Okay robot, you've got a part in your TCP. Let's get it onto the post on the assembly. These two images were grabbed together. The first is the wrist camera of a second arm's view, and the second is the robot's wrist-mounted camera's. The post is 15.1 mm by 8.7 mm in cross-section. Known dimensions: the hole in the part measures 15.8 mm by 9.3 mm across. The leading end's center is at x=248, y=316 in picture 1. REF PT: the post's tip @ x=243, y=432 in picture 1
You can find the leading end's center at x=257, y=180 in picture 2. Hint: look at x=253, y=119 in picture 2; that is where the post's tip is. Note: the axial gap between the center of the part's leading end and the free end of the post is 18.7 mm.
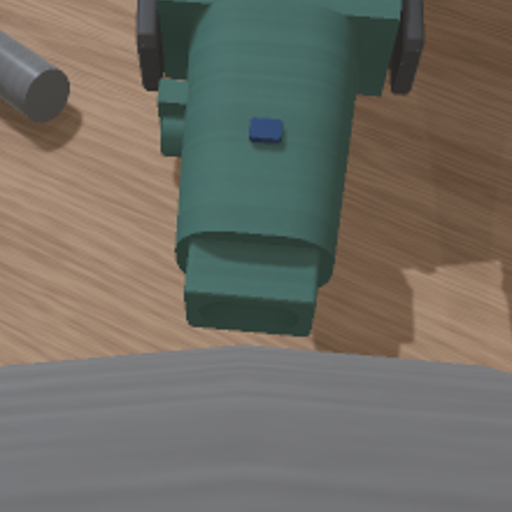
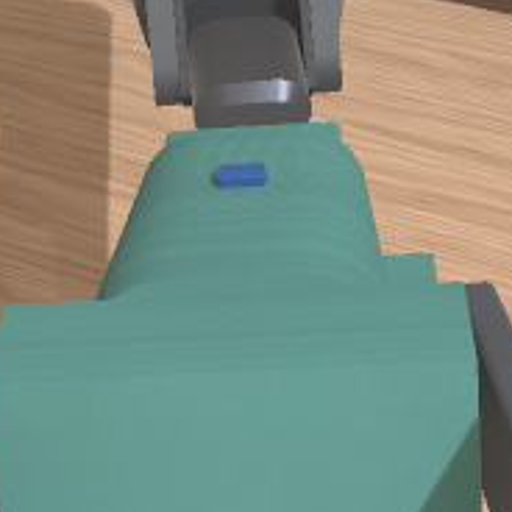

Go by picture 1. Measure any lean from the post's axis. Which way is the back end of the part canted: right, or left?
It's canted right.
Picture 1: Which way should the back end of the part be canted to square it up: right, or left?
It should be canted left.
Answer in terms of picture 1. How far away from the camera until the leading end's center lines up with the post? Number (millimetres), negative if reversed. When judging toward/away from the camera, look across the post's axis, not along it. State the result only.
1.9
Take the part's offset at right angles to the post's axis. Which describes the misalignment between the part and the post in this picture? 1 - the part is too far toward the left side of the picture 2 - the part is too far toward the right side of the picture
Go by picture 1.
2
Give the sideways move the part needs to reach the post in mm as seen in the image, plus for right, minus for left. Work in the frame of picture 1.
-0.8 mm
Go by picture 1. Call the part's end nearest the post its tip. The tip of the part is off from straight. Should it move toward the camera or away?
toward
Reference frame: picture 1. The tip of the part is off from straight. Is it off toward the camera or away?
away
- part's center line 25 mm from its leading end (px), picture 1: x=262, y=177
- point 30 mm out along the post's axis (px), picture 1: x=243, y=262
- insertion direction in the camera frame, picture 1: [0.00, 0.89, -0.46]
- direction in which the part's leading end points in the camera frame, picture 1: [-0.09, 0.93, -0.34]
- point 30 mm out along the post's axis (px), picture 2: x=272, y=244
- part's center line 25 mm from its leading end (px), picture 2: x=250, y=272
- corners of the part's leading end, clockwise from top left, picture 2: x=165, y=130, x=340, y=120, x=347, y=229, x=176, y=238
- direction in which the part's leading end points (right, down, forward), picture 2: [0.06, -0.36, 0.93]
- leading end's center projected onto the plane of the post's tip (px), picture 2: x=246, y=106
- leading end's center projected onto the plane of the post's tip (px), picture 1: x=249, y=426
